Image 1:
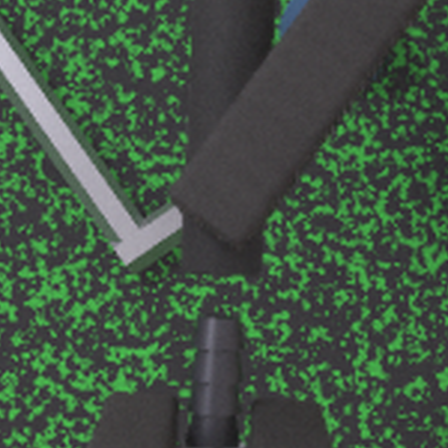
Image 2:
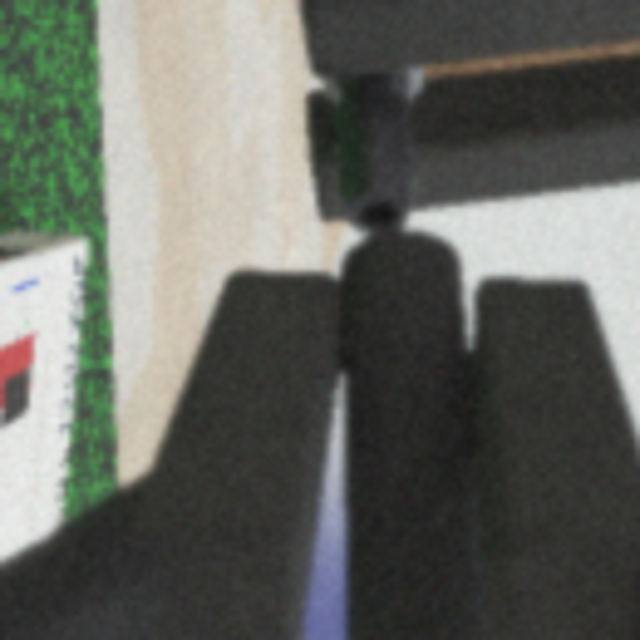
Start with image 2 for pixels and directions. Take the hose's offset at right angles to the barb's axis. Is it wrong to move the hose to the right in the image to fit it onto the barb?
Yes
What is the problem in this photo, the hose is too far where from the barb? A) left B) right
B
